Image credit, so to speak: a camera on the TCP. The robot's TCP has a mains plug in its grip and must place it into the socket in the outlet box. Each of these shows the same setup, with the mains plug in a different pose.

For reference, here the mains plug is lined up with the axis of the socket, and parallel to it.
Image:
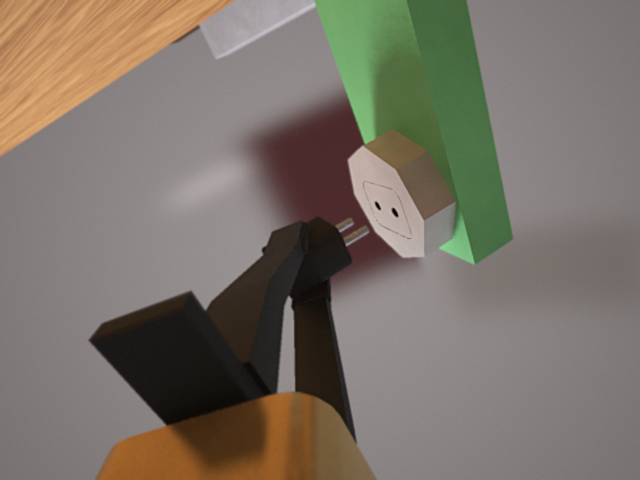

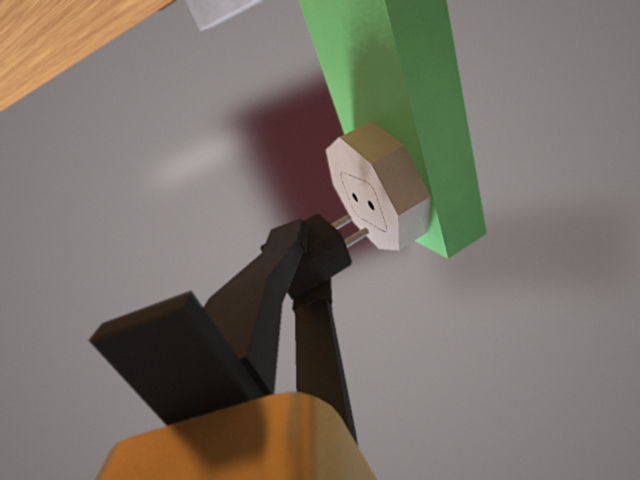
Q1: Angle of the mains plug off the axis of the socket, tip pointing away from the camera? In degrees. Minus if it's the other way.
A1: 0
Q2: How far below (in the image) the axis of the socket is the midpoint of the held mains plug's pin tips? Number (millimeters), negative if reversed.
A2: 10
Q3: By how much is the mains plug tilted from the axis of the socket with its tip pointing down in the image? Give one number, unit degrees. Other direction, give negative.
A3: -1

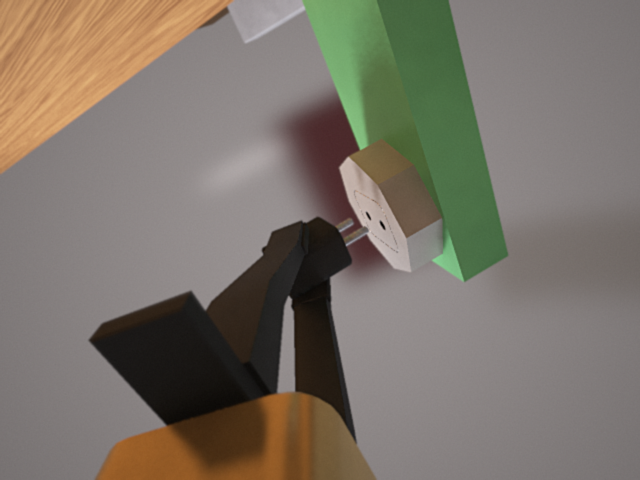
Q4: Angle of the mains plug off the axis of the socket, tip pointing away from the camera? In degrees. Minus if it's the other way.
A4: 6
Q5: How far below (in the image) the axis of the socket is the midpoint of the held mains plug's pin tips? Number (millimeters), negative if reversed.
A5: -2
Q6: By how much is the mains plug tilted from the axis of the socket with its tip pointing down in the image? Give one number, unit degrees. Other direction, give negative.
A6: -1

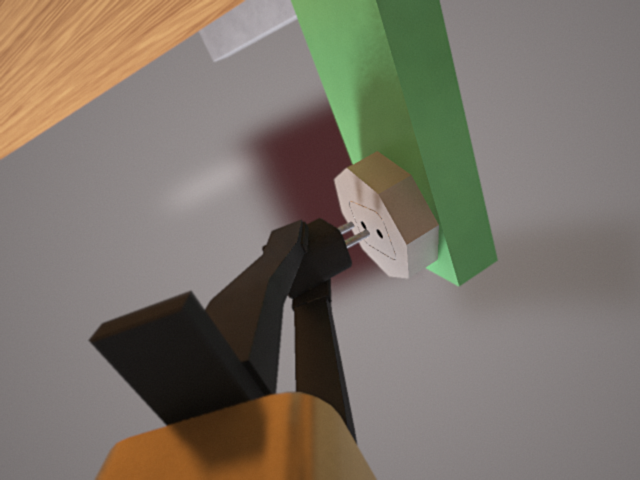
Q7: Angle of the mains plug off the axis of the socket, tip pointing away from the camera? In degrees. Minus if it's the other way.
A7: 2
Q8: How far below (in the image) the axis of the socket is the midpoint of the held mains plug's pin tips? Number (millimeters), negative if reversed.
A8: -4
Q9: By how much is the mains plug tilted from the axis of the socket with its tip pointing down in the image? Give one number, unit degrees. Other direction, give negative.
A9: 3

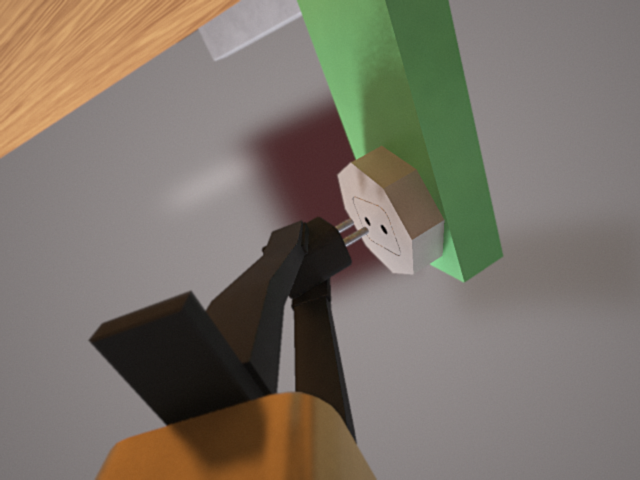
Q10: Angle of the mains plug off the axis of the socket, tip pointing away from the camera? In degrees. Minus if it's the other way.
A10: -1
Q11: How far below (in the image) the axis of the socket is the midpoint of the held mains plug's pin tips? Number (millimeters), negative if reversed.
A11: -5
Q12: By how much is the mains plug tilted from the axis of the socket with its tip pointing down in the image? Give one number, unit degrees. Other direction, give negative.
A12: 0

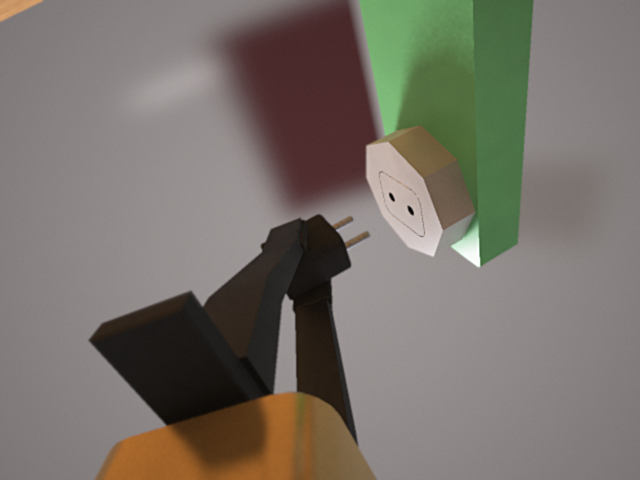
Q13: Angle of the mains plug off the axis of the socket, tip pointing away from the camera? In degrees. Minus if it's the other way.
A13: 0
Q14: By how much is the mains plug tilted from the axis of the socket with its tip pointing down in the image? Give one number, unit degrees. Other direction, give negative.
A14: 0

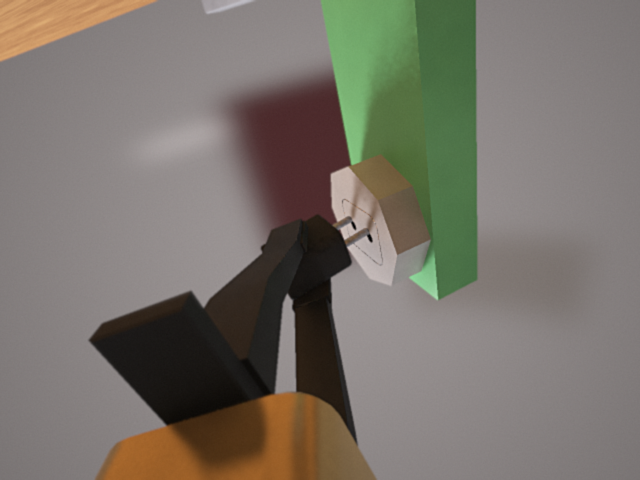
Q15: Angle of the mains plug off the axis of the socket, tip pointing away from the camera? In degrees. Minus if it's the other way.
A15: -3
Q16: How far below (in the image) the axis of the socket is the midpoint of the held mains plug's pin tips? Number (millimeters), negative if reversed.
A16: -4
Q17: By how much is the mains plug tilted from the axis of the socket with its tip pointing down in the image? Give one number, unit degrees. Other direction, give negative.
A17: -7

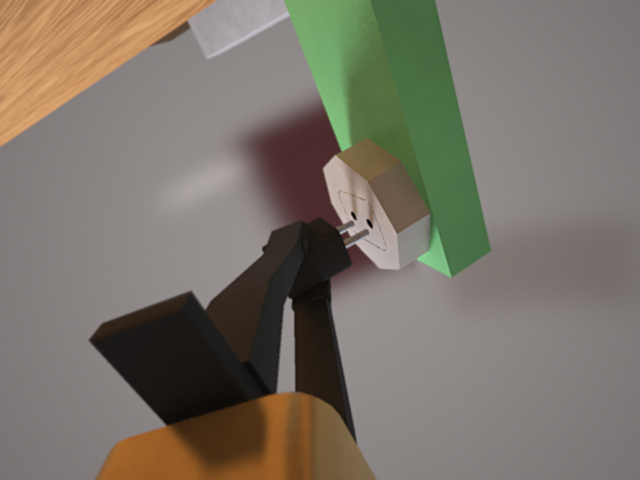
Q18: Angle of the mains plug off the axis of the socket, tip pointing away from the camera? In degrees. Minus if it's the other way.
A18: -1
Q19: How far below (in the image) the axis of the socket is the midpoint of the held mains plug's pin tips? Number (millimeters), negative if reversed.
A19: 3
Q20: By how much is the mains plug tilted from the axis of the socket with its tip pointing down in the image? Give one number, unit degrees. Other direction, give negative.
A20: 3
